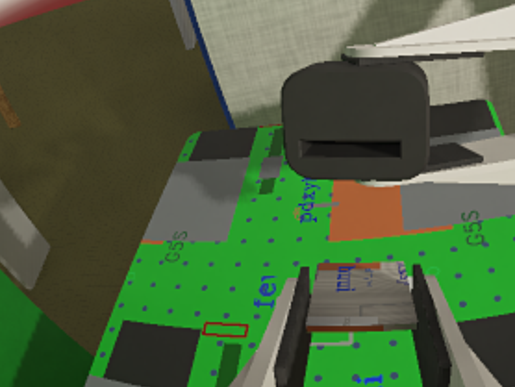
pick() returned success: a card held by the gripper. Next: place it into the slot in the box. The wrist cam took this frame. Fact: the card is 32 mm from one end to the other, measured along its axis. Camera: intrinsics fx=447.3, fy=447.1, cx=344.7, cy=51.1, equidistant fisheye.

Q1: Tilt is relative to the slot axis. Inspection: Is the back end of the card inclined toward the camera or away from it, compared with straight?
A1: The back end is inclined 8° toward the camera.

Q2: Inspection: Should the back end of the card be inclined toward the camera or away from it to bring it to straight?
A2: The back end should be inclined 8° away from the camera.

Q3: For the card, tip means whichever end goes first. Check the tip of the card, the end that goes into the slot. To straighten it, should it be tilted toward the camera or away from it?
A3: Toward the camera

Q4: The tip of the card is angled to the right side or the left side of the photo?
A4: It is angled to the left side.

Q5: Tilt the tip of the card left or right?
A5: Right

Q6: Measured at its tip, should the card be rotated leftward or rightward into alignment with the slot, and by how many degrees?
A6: Rightward, 6°

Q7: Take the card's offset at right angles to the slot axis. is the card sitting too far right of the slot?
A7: yes

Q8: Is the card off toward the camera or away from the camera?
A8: away from the camera

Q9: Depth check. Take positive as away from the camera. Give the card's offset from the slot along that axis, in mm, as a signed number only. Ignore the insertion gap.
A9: +31.4
